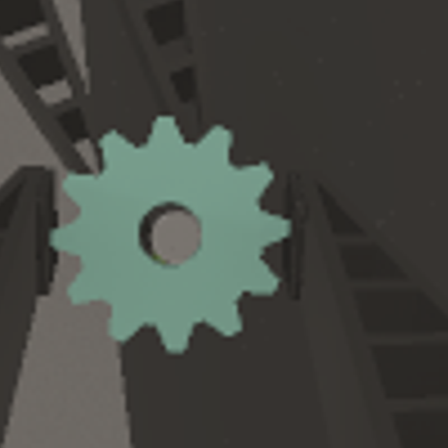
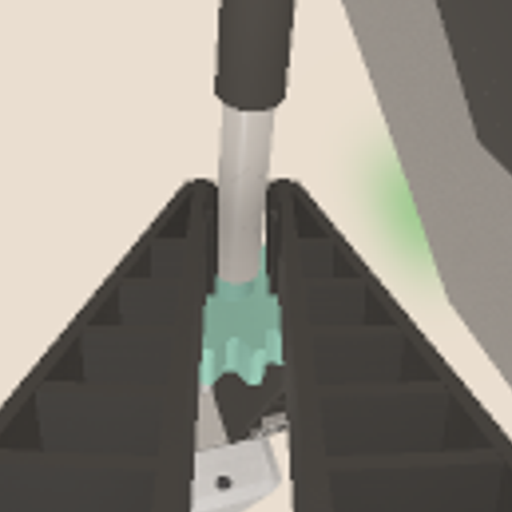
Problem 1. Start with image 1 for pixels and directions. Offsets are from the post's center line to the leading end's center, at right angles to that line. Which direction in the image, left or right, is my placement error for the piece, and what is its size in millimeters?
Left, 1.4 mm
